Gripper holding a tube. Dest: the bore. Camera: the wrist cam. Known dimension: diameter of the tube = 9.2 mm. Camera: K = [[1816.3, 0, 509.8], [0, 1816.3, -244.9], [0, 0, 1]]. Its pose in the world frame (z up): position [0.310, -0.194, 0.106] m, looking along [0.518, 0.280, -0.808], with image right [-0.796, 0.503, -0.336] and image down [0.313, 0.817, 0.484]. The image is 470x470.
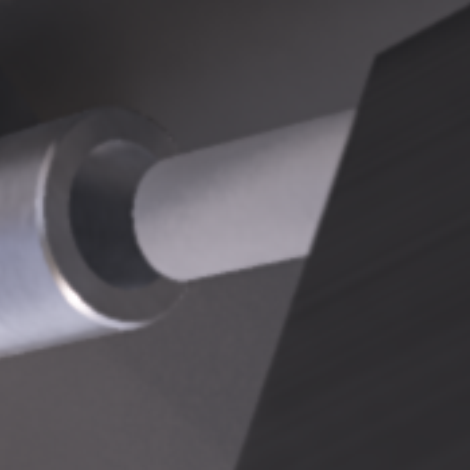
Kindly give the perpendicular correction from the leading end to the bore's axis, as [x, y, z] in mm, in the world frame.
[0.0, -0.5, -1.7]
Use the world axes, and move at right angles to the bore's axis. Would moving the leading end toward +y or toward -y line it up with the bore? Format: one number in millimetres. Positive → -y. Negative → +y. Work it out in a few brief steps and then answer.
Move toward the bottom of the picture ≈ -1.4 mm, along [0.00, 0.85, 0.53]
Move further from the camera ≈ 1.1 mm, along [0.00, 0.53, -0.85]
y: -1.4 × 0.85 + 1.1 × 0.53 = -0.6 mm
=> 0.6
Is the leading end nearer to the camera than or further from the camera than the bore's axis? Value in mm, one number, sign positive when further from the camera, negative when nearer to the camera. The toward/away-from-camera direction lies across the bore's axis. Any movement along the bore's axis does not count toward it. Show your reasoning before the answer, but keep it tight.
Leading end at (180, 218), bore at (126, 214)
Gap along the axis ≈ 6.8 mm
Pushed straight in, it lands at (119, 234)
Its miss has a component of 11.0 px nearer to the camera
Scale that way ≈ 9.64 px/mm
Offset = 11.0 / 9.64 = 1.1 mm
=> -1.1
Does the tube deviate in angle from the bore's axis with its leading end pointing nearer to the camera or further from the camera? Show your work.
If it were straight, the tube would be seen about 45° from end-on
It's seen about 43° from end-on
Its tail end leans 45 - 43 = 2° nearer to the camera, so its leading end points further from the camera
=> further
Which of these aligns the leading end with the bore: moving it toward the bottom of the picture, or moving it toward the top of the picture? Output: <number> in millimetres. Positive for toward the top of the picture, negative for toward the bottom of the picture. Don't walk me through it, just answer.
1.4
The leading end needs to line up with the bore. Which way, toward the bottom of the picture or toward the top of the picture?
up
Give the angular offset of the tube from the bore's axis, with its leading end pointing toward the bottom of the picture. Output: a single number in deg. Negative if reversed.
-1
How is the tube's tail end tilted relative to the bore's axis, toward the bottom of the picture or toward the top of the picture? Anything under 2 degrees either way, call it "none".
none
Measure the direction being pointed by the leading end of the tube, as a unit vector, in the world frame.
[1.00, 0.01, -0.04]
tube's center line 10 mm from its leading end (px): (272, 196)
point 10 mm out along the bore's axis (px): (216, 189)
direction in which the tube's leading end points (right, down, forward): [-0.78, 0.30, 0.55]
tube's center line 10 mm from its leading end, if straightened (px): (276, 193)
